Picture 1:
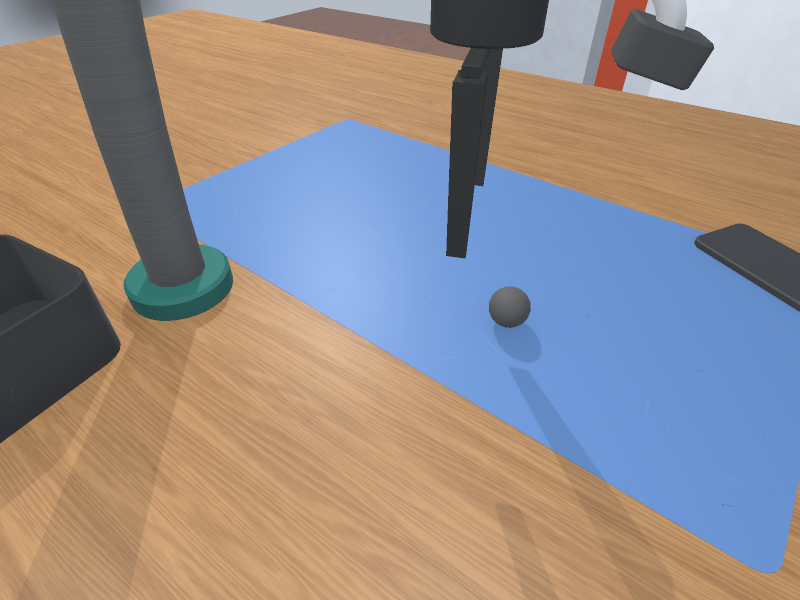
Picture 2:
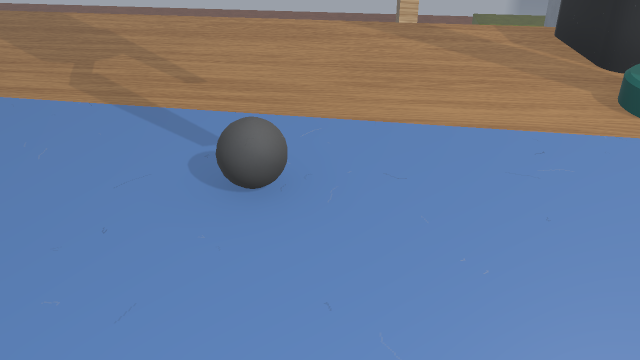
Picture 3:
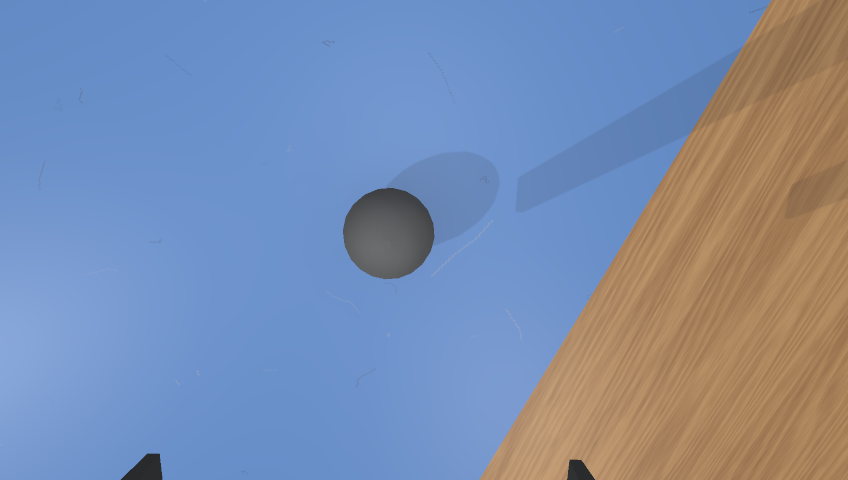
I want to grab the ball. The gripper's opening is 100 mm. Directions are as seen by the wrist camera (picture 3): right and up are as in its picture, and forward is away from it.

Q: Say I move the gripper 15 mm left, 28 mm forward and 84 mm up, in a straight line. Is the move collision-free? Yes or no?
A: Yes
